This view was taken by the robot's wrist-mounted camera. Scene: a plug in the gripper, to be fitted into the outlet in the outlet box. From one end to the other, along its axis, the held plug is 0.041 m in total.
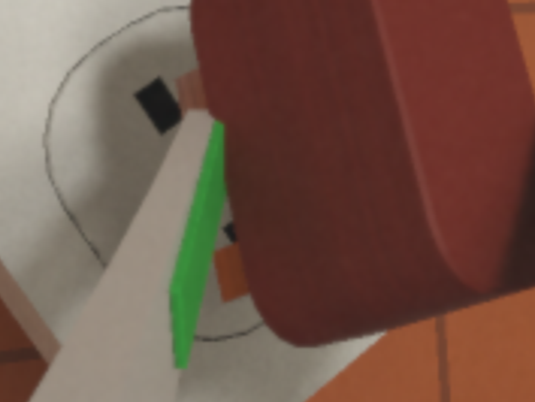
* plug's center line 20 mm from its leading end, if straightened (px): x=264, y=198

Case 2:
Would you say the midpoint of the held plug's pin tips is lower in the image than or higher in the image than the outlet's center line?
lower

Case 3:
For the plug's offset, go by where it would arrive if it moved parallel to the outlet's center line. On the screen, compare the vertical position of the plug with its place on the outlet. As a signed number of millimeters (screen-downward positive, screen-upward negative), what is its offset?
+2 mm
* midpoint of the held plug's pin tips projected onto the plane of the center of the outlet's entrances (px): x=169, y=183

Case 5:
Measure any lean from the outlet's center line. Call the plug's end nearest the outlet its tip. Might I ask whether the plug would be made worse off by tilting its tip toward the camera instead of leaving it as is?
Yes

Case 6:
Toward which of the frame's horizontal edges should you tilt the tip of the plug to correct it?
Toward the top edge

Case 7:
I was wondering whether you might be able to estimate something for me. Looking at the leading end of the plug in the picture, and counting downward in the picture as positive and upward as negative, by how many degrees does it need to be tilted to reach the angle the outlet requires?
-22°

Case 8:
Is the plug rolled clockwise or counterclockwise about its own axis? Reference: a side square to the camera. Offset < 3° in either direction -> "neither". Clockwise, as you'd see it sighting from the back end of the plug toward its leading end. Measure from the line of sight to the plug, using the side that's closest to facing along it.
clockwise

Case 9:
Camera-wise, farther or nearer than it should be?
Nearer

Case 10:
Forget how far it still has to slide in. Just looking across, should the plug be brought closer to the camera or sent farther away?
farther away

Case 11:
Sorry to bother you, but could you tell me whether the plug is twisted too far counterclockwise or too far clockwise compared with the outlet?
Clockwise

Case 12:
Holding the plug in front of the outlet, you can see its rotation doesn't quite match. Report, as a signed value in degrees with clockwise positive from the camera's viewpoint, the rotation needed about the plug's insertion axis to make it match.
-30 degrees
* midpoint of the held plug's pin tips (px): x=206, y=189
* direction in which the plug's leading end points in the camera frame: [-0.75, 0.34, 0.57]
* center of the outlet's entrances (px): x=204, y=172
